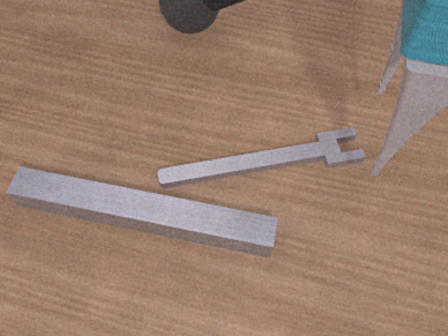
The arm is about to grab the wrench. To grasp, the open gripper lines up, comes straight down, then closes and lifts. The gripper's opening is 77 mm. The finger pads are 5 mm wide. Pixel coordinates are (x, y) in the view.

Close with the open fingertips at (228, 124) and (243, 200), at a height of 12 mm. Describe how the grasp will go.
The fingers miss it, and close on air.
